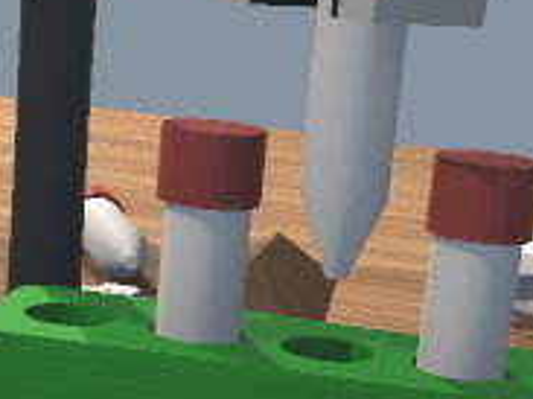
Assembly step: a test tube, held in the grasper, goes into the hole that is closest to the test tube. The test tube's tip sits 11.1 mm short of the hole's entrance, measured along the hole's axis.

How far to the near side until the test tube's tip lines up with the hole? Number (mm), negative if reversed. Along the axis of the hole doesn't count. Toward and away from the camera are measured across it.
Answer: 0.6
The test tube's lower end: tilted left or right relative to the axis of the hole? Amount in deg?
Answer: 0°
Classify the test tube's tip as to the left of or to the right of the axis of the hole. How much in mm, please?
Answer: 0.0 mm
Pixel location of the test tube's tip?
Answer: (335, 276)
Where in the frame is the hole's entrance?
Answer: (327, 349)
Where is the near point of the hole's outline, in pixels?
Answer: (325, 361)
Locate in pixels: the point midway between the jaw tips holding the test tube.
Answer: (348, 12)
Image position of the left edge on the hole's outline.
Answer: (279, 344)
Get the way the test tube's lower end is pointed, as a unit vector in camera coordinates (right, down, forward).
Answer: [-0.08, 0.94, 0.34]
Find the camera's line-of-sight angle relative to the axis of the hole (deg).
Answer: 76°
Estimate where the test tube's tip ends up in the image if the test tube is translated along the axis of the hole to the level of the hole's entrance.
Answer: (327, 348)
